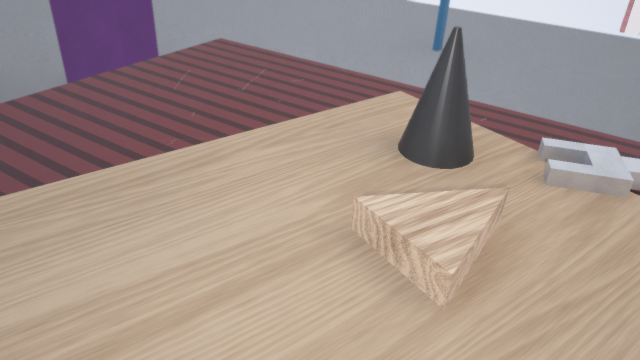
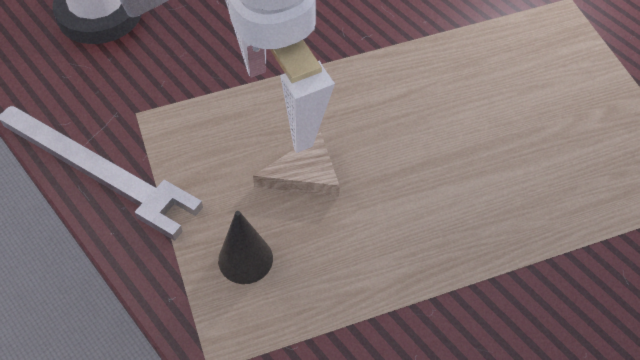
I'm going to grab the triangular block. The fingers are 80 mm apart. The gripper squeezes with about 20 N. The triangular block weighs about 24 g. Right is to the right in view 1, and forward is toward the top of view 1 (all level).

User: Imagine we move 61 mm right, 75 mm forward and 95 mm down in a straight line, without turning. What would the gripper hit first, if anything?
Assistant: The plastic cone
